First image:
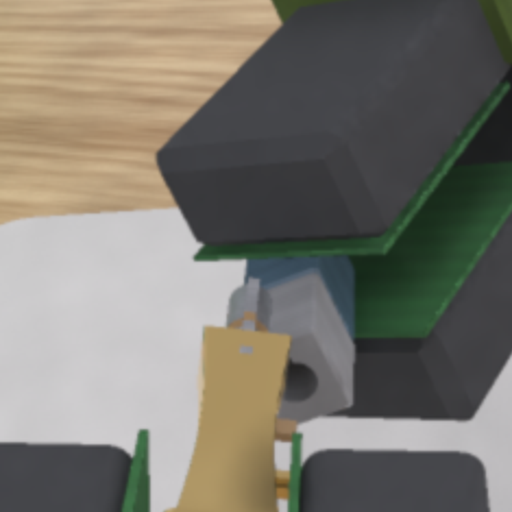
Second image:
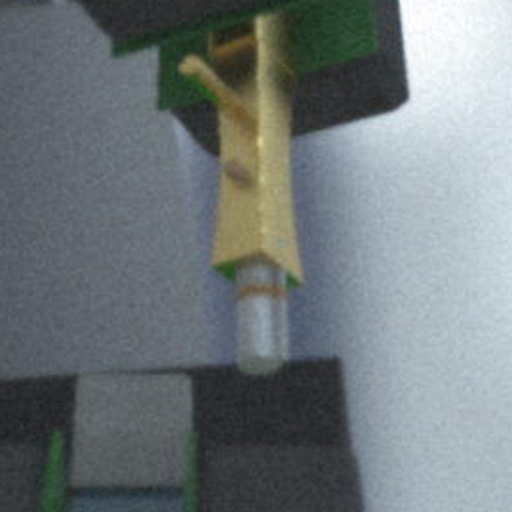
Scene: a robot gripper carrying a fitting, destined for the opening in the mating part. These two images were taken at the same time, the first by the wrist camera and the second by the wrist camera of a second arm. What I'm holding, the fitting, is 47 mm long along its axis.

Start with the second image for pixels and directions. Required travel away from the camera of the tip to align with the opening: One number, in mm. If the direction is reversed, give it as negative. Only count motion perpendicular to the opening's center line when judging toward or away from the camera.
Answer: 0.8

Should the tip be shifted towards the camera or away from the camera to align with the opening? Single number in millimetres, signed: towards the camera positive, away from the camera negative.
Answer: -0.8

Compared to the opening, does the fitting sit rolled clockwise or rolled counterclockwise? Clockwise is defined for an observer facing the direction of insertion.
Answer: Clockwise

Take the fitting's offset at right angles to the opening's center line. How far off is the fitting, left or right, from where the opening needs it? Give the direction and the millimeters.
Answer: 10.2 mm right

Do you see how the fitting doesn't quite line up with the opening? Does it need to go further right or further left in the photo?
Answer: It needs to go further left.

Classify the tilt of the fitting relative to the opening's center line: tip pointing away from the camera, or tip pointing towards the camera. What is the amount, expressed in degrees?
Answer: 0 degrees
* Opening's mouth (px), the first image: [294, 382]
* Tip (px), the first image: [250, 302]
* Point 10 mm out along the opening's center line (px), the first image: [289, 452]
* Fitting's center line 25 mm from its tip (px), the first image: [229, 490]
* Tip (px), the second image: [259, 365]
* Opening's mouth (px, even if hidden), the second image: [135, 392]
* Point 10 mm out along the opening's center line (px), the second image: [139, 284]
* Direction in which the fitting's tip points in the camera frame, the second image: [0.00, 0.79, -0.62]
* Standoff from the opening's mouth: 2.2 mm
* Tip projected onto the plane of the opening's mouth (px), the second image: [259, 389]
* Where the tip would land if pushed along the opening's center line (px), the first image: [252, 288]

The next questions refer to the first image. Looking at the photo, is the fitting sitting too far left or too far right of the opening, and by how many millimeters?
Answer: Too far left, 4.3 mm

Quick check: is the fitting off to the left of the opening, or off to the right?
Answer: It's off to the left.
